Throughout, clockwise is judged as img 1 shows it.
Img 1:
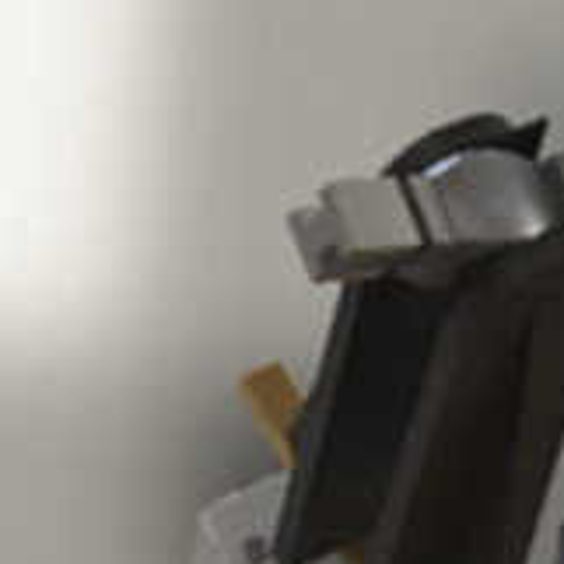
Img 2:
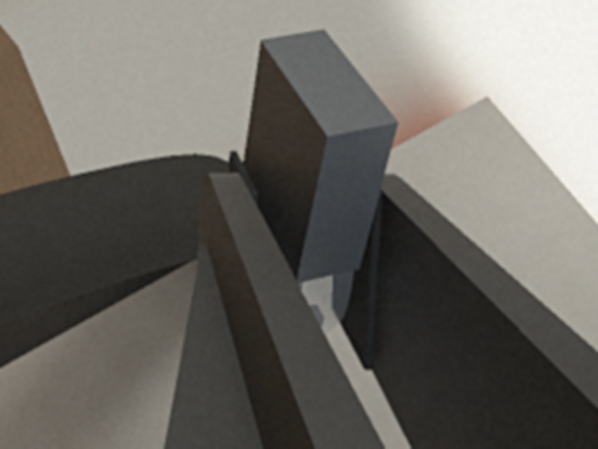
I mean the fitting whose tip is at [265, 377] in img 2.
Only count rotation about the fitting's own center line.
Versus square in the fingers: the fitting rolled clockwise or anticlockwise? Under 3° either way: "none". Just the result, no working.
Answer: clockwise
